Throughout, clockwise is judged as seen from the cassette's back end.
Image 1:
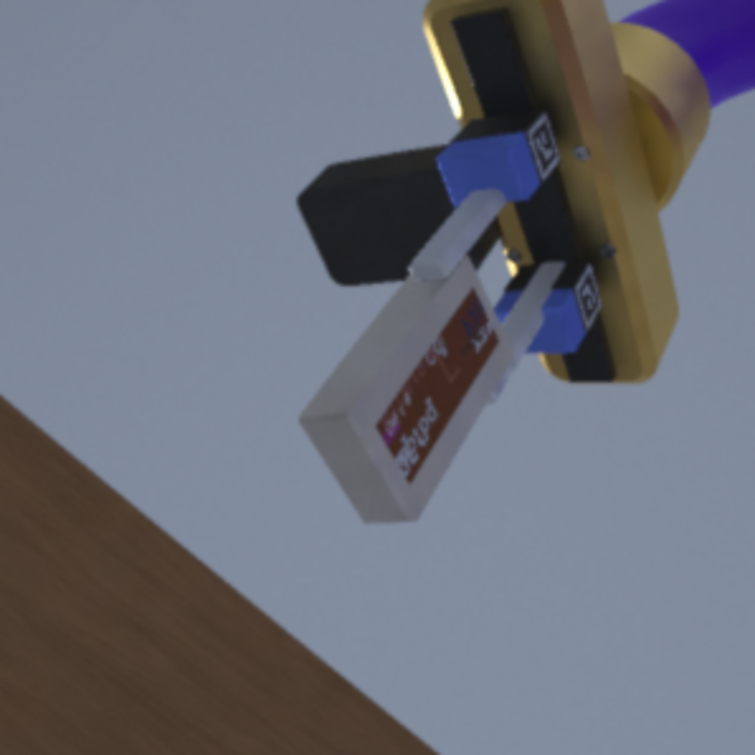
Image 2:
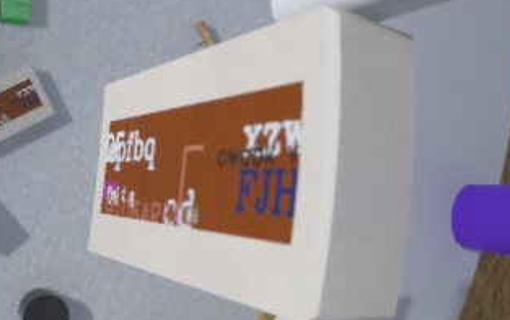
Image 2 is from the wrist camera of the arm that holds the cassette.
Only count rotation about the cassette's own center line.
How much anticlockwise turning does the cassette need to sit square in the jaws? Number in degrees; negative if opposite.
6
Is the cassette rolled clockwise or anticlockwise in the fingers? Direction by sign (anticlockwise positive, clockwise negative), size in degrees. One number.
-6
